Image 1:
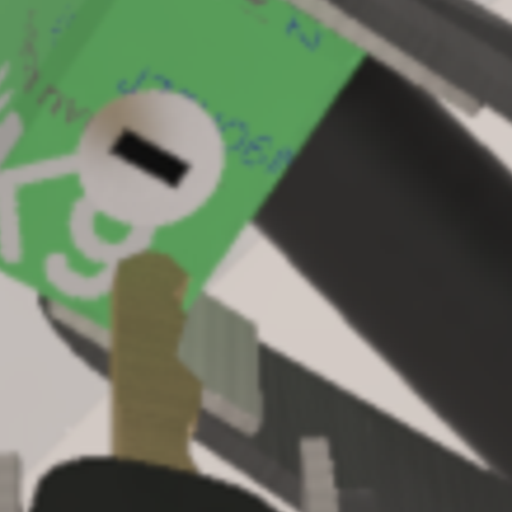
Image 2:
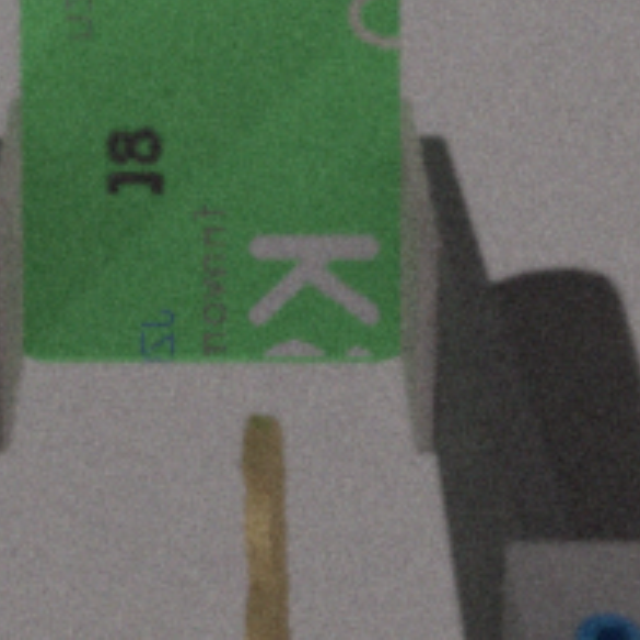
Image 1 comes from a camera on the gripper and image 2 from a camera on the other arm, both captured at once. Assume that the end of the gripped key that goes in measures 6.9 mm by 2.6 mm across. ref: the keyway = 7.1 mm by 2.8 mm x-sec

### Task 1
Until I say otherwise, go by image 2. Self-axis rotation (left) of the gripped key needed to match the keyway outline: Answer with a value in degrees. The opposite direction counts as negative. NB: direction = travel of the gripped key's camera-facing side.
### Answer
-19
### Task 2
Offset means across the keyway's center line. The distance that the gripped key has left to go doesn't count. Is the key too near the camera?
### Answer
Yes
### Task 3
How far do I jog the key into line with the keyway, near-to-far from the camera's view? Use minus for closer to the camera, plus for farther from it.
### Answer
+2.0 mm
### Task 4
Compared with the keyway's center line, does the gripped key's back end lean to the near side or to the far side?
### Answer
Far side
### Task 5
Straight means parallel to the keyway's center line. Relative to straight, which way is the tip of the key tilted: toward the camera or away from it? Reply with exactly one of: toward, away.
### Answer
toward
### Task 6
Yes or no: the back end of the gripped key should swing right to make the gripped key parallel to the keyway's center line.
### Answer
No
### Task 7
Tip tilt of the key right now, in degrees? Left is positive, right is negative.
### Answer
+2°
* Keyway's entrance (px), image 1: (150,158)
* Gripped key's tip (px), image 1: (153,265)
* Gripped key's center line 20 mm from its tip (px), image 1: (158,394)
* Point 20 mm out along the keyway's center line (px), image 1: (169,270)
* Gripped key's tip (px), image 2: (260,422)
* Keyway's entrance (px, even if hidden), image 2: (216,303)
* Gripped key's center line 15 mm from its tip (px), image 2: (264,564)
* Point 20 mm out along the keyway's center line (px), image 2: (217,500)
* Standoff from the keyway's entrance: 10.6 mm
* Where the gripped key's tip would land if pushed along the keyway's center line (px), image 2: (259,316)
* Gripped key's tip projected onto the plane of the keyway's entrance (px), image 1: (144,207)
